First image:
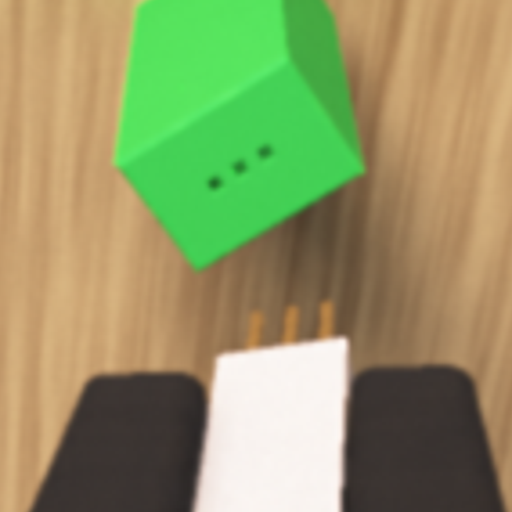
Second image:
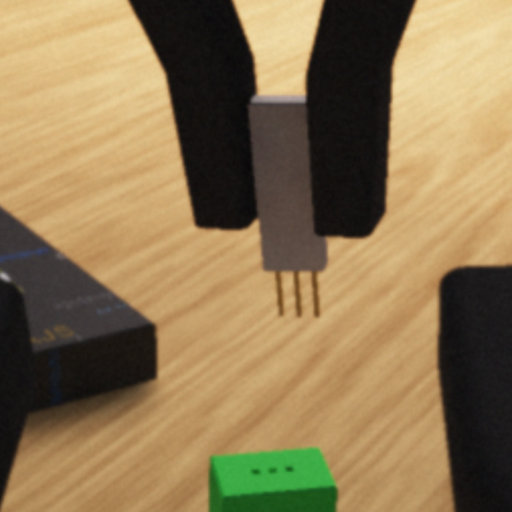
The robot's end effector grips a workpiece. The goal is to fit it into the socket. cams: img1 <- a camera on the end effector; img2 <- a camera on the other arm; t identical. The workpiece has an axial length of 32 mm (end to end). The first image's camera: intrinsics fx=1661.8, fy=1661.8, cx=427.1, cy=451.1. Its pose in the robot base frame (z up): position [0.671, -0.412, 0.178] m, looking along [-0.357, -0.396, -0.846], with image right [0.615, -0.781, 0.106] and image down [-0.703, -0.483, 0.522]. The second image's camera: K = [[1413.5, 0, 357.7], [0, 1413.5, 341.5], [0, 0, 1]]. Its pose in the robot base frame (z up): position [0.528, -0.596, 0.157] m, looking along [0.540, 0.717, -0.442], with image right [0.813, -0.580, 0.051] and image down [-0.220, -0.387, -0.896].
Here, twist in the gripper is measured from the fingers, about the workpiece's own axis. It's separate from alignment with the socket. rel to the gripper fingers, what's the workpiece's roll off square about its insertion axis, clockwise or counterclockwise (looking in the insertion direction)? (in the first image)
counterclockwise
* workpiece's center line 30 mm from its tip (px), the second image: (284, 111)
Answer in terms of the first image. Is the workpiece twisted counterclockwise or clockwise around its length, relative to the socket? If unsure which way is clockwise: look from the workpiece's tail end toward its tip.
clockwise
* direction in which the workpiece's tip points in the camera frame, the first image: [-0.02, -0.57, 0.82]
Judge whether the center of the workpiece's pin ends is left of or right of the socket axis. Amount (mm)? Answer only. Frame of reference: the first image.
right, 3.4 mm
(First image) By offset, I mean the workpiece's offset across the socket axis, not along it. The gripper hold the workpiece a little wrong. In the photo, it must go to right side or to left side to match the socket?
Left side
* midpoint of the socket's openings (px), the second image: (272, 470)
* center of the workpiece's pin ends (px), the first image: (292, 311)
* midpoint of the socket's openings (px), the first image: (240, 169)
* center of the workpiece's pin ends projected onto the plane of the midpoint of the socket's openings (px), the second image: (293, 475)
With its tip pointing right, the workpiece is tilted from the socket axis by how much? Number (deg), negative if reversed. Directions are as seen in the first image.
5
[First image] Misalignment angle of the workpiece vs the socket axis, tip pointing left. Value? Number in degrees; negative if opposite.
-5
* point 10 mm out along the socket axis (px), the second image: (274, 412)
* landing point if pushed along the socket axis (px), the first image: (281, 171)
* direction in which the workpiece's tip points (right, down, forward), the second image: [0.05, 0.88, 0.47]
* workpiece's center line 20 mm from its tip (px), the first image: (277, 475)
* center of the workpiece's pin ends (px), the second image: (299, 316)
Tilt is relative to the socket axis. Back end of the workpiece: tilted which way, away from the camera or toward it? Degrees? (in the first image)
Away from the camera, 3°
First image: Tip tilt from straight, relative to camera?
3° toward the camera.
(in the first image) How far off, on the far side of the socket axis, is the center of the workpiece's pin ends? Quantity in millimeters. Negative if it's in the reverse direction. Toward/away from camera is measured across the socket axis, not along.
0.3
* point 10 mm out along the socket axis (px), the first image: (241, 217)
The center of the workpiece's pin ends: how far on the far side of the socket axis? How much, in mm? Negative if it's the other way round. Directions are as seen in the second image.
-1.4
